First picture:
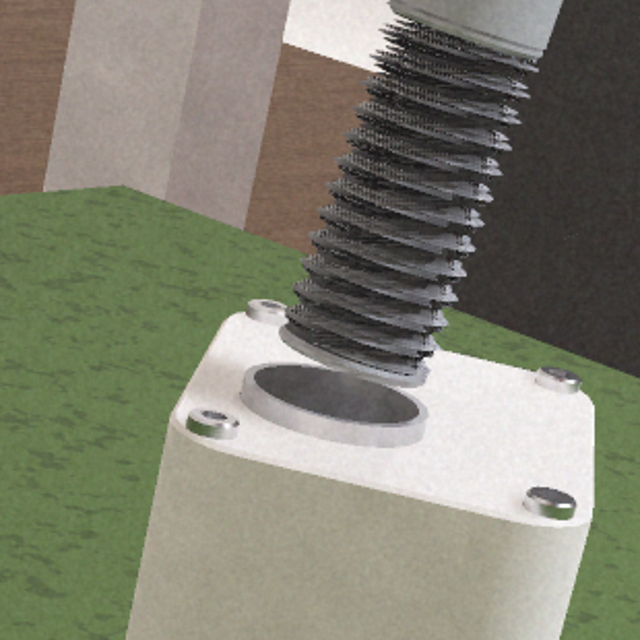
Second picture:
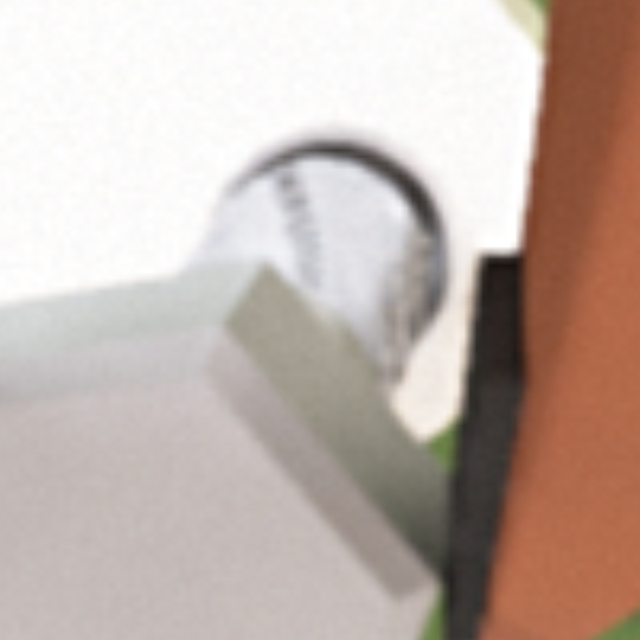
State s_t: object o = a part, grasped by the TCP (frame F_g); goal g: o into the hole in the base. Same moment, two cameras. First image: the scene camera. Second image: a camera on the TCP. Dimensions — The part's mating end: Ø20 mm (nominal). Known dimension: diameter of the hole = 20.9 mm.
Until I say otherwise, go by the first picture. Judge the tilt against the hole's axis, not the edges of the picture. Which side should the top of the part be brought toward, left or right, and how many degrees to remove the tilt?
Left, 6°
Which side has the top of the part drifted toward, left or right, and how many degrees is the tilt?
Right, 6°
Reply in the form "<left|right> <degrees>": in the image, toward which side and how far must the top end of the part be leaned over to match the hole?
left 6
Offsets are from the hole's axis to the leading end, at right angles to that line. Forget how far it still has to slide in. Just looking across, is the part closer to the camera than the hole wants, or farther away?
farther away
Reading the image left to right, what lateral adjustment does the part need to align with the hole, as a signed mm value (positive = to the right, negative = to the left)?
-0.8 mm
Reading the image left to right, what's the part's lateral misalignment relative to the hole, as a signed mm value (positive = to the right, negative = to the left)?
+0.8 mm
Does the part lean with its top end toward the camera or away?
away
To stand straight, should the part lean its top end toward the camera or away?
toward
